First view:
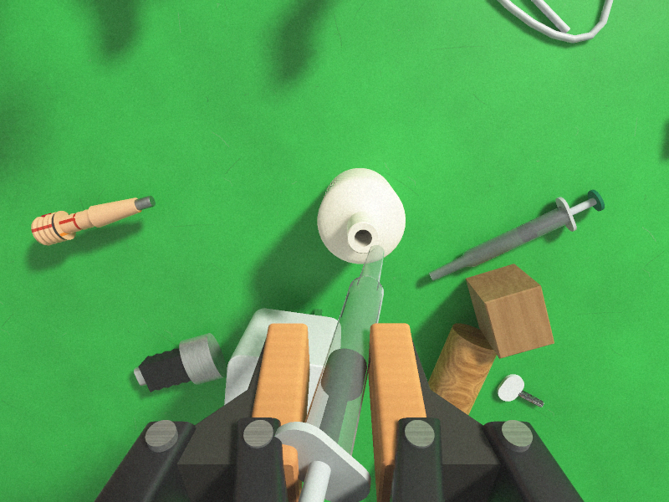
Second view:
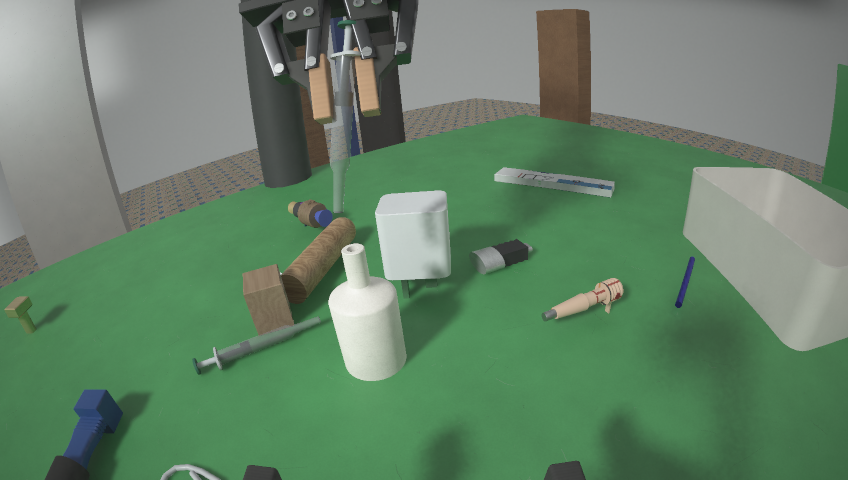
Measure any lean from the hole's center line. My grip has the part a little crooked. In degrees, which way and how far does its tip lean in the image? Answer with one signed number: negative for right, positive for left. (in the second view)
12.0°
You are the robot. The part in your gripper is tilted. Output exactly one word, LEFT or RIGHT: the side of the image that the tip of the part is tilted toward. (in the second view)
LEFT
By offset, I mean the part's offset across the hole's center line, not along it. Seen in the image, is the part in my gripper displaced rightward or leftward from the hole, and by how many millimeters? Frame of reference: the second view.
Leftward, 3.6 mm
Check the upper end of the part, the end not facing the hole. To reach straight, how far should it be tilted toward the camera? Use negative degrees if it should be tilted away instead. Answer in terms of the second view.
11.3°
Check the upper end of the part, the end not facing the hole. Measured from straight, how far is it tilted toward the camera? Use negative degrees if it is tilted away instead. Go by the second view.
-11.3°
